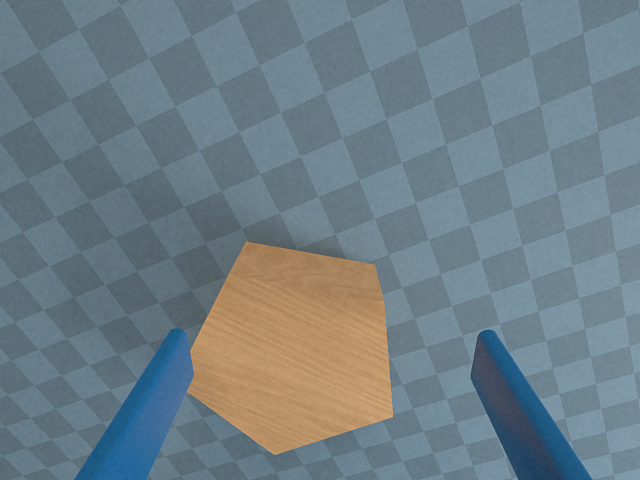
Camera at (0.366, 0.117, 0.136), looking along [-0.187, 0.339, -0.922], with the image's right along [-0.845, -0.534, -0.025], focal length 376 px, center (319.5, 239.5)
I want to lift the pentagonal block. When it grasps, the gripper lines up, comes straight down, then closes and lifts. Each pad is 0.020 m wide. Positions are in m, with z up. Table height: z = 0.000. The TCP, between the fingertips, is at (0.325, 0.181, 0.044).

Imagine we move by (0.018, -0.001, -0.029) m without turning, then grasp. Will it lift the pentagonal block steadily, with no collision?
Yes.

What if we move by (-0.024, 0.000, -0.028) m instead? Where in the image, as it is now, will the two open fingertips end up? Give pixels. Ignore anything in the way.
(273, 333) and (496, 334)

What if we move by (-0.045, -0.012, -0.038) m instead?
(333, 321) and (544, 322)

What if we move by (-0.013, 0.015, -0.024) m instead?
(226, 353) and (450, 355)

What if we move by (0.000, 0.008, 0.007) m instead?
(172, 387) and (462, 390)

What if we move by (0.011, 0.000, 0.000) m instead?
(160, 337) and (444, 339)

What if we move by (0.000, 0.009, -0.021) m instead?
(200, 332) and (435, 333)
